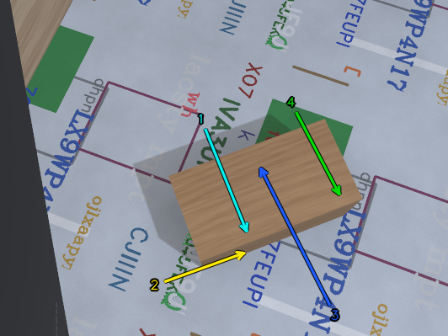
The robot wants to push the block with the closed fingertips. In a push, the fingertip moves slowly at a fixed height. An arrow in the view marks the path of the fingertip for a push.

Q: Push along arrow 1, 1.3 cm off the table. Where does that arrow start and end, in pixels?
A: From [205, 129] to [246, 230]

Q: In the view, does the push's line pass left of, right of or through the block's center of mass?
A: Left of it

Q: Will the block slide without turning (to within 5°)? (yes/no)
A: no
